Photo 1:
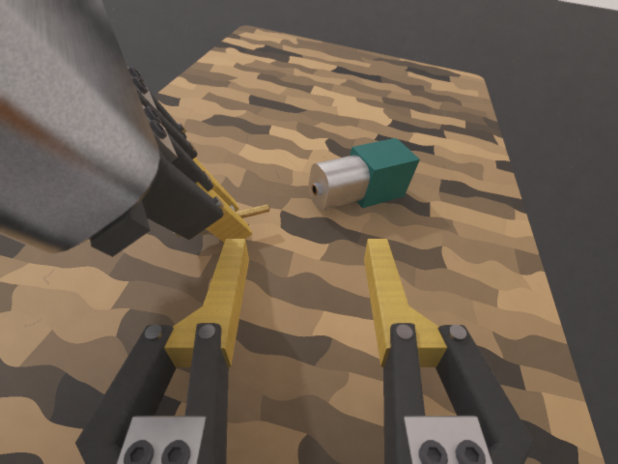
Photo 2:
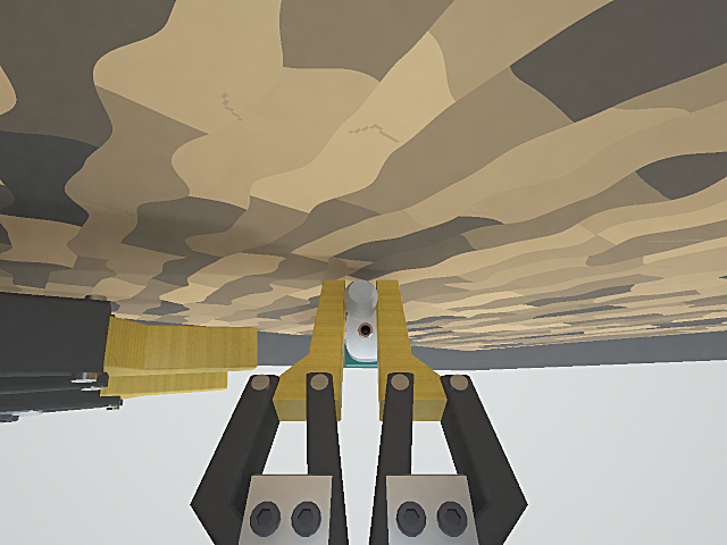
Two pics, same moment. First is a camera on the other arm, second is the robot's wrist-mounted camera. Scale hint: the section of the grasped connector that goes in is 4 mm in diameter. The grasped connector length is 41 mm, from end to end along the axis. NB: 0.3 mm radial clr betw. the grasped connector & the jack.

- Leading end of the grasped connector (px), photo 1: x=268, y=207
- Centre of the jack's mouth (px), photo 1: x=314, y=189
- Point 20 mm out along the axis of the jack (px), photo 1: x=279, y=198
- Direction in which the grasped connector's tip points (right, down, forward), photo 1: [0.88, -0.25, 0.40]
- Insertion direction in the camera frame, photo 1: [0.88, -0.26, 0.39]
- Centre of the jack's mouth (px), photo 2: x=365, y=330
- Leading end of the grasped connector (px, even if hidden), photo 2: x=360, y=314
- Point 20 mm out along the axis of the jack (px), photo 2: x=365, y=323
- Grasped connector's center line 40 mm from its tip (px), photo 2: x=360, y=291
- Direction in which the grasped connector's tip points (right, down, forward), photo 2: [-0.01, 0.27, 0.96]
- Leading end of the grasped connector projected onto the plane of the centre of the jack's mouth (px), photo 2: x=360, y=324
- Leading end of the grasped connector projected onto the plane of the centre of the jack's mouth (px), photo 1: x=315, y=196
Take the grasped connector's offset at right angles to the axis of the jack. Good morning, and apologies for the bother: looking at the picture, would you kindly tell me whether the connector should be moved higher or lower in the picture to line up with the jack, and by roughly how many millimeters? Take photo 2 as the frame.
Lower, by 2.5 mm
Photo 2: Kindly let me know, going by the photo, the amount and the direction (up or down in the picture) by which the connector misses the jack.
Up, 2.5 mm
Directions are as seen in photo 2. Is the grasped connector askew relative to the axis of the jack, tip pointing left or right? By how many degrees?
Left, 0.3°
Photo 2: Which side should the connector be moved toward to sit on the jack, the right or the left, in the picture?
right
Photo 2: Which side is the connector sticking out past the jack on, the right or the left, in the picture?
left
